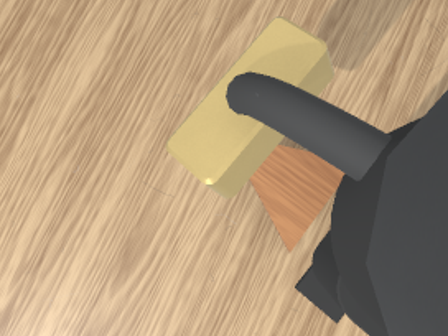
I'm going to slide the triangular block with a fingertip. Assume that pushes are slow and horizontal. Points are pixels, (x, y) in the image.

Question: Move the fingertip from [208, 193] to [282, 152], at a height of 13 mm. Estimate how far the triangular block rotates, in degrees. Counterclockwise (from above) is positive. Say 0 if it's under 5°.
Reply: -40
